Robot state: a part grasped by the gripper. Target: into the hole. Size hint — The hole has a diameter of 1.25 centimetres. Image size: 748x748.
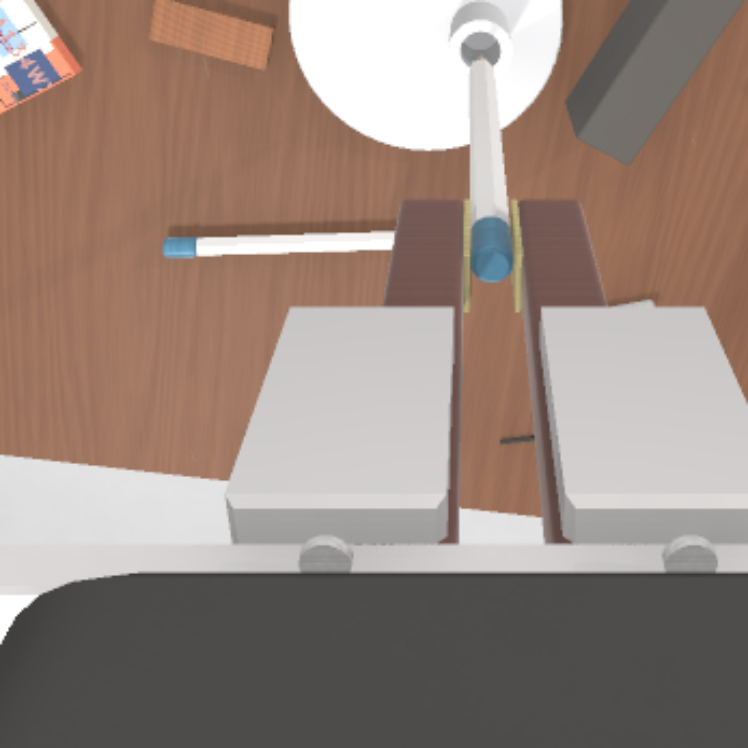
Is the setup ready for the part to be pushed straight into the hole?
Yes. It's lined up and straight, so slide it straight in.
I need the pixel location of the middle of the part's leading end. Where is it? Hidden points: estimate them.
[480, 56]
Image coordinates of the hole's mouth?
[480, 51]
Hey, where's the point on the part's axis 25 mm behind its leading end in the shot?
[482, 81]
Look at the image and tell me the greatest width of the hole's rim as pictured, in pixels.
41
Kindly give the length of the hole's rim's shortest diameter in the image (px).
39
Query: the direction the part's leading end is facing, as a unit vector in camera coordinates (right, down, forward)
[-0.01, -0.40, 0.91]
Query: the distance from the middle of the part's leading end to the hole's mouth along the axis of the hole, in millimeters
3.0
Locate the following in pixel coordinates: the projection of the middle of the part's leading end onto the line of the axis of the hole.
[480, 54]
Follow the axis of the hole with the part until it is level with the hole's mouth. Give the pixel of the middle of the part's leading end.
[480, 53]
